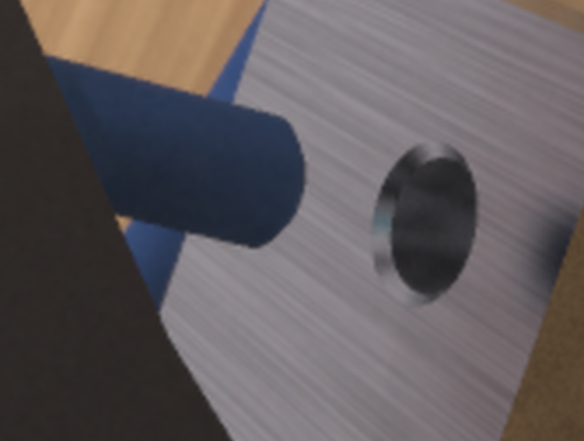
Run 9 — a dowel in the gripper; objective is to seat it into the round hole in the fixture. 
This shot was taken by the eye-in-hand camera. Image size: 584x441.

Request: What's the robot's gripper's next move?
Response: Swing the dowel's rear end 3° toward the viewer, pivoting on its tip. Then slide it straight in.
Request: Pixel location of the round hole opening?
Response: (422, 222)
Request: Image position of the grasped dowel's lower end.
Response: (278, 185)
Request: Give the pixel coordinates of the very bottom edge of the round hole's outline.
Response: (407, 290)
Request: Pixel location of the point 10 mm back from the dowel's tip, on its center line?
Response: (128, 147)
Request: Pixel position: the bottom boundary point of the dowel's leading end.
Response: (268, 233)
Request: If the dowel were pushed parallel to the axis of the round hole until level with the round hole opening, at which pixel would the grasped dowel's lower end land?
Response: (422, 223)
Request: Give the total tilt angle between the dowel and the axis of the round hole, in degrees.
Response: 3°
